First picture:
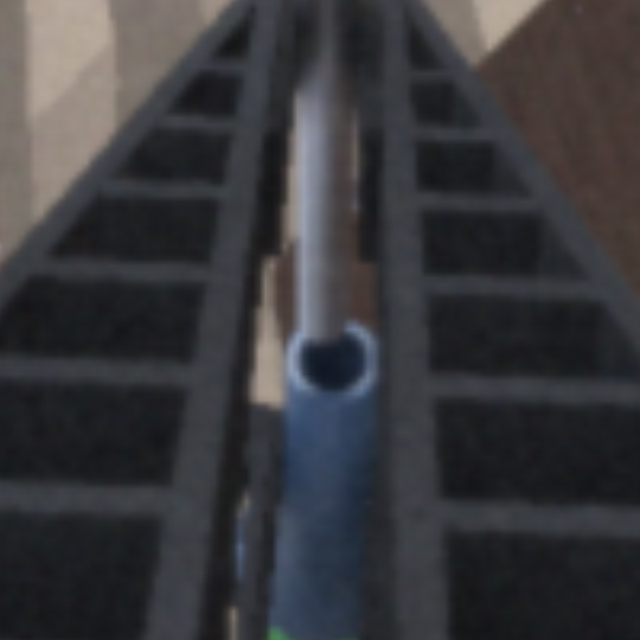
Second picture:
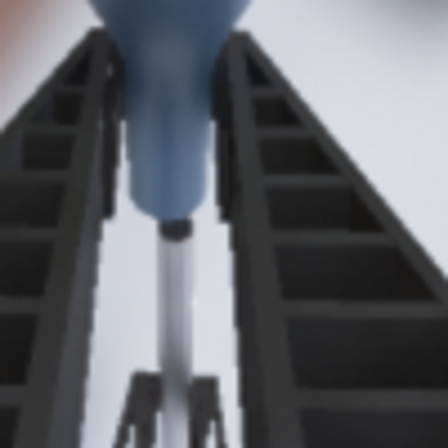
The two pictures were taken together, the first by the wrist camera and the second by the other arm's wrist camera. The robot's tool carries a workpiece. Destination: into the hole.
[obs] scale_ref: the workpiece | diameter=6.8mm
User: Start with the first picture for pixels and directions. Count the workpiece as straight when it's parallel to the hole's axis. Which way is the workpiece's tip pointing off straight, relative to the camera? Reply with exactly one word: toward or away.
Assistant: away
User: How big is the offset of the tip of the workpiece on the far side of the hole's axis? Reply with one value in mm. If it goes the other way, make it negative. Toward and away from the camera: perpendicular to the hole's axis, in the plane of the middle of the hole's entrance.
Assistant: 0
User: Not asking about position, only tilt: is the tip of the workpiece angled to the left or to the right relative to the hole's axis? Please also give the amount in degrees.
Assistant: 0°
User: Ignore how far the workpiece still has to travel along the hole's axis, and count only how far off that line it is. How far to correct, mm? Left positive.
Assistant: -2 mm
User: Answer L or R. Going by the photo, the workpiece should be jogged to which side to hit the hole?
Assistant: R
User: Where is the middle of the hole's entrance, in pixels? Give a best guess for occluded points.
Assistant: (332, 359)
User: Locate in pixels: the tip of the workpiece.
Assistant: (322, 320)
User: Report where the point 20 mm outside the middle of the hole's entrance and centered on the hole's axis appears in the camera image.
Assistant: (336, 280)
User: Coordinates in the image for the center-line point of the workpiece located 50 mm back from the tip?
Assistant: (327, 97)
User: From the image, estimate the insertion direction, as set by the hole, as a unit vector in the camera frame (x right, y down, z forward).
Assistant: [-0.02, 0.65, 0.76]
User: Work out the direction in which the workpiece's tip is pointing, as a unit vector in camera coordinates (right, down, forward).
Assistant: [-0.01, 0.62, 0.78]
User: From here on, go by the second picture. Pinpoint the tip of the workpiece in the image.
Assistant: (176, 226)
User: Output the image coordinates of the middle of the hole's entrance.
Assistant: (167, 188)
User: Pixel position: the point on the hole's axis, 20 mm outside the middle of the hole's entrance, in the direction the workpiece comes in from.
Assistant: (166, 252)
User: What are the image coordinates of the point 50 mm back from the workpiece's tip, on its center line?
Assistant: (174, 370)
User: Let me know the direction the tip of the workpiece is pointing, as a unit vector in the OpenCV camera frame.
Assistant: [0.01, -0.68, -0.73]
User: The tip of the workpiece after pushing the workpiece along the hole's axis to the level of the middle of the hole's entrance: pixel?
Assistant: (176, 190)
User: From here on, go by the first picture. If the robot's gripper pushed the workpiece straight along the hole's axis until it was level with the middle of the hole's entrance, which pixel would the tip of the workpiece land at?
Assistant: (321, 361)
